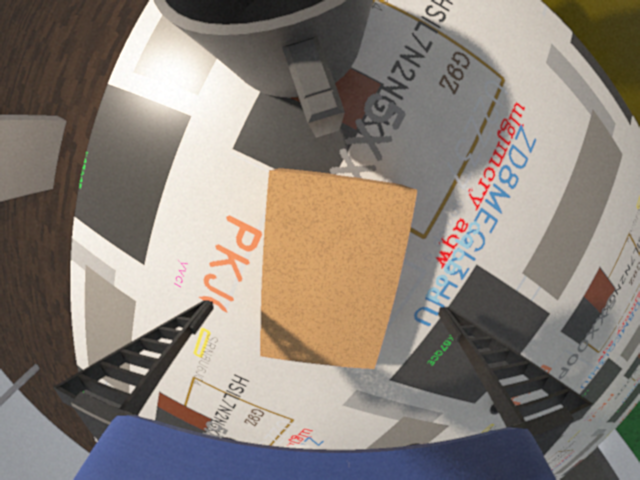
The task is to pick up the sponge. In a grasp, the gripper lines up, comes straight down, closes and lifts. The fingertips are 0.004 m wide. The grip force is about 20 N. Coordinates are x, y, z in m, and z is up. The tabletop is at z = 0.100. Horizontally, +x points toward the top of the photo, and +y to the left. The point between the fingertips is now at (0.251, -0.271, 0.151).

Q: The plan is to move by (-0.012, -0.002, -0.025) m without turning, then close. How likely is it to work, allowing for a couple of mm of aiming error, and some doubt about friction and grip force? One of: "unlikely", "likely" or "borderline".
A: likely

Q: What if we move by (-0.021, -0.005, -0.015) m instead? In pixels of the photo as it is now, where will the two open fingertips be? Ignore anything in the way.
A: (238, 324) and (431, 328)

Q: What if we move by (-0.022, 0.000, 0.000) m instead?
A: (221, 340) and (429, 346)

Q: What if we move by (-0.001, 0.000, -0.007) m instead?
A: (219, 300) and (433, 306)

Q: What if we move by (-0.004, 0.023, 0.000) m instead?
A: (175, 307) and (391, 319)
